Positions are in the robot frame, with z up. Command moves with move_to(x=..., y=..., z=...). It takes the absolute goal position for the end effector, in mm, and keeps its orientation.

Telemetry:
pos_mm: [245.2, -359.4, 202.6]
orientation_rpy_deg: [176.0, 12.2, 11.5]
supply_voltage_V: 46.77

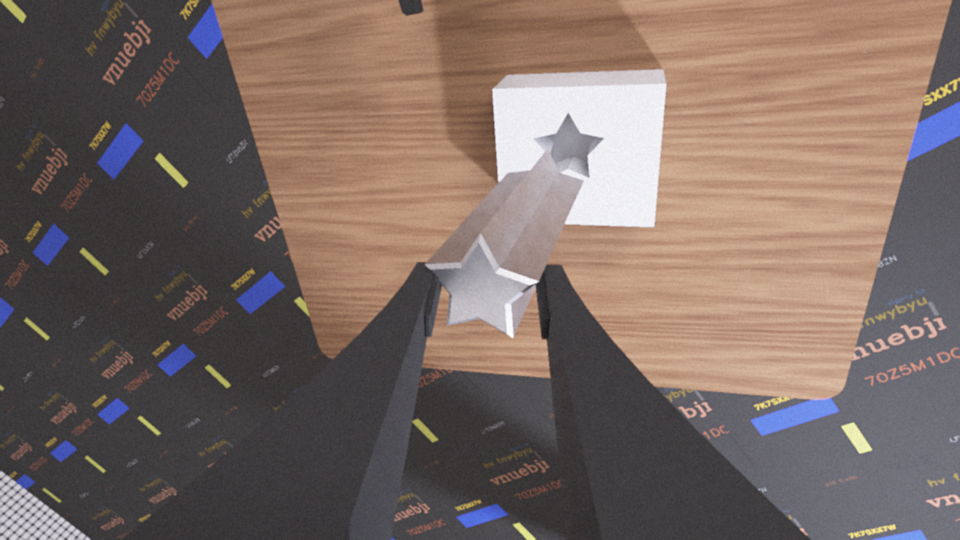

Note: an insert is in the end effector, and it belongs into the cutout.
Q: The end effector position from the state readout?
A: [245.2, -359.4, 202.6]
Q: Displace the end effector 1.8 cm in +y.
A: move_to(x=245.2, y=-341.4, z=202.6)
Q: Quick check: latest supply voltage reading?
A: 46.77 V
